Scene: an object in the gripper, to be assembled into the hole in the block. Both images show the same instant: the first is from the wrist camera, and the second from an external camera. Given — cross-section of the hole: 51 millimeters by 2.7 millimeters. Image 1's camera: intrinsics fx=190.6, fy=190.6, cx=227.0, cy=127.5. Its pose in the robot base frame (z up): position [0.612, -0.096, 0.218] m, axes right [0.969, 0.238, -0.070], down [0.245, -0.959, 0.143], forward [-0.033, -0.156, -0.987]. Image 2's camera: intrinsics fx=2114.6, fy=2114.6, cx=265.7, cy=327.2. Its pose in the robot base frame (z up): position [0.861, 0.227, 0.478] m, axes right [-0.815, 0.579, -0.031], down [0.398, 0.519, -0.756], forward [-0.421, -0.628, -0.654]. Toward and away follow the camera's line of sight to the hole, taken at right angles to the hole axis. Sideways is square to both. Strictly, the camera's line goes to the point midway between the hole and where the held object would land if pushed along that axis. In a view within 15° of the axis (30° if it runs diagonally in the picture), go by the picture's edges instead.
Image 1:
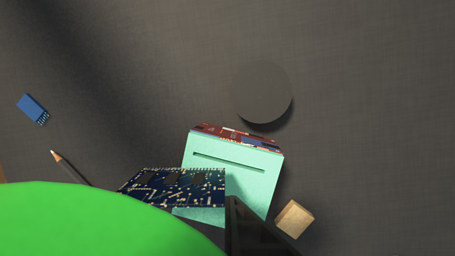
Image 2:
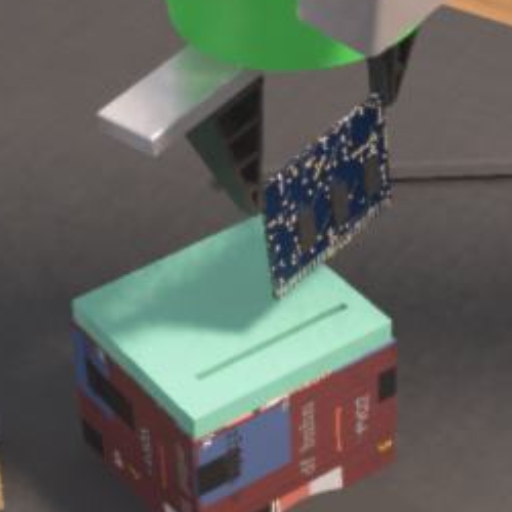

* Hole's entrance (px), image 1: (228, 162)
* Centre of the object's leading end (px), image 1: (184, 168)
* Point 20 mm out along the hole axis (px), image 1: (226, 173)
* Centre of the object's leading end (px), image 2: (333, 251)
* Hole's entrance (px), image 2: (272, 341)
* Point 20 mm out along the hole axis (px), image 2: (270, 285)
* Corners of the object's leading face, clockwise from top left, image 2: (274, 299), (385, 203), (390, 205), (279, 301)
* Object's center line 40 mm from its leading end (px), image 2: (322, 139)
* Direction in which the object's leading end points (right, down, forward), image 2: [0.10, 0.72, 0.69]
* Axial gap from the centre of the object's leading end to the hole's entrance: 16 mm
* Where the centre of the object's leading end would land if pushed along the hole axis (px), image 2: (334, 294)
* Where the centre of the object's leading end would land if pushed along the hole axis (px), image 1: (191, 160)
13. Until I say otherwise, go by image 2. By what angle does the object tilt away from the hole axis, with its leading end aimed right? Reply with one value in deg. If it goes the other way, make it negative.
+3.8
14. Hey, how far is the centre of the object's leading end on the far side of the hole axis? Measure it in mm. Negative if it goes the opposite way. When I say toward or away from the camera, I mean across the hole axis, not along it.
+19
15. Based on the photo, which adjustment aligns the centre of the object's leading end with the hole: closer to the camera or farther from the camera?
Closer
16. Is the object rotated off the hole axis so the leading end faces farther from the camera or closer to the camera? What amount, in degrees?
Farther, 2.7 deg
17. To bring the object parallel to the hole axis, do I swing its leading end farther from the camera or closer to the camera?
Closer
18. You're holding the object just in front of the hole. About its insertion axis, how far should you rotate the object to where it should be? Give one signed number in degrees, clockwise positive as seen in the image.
+13.5°
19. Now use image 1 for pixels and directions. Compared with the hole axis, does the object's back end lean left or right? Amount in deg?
Right, 4.6 deg
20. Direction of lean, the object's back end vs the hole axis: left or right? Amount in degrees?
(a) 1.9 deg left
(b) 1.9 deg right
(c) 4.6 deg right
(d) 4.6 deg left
c
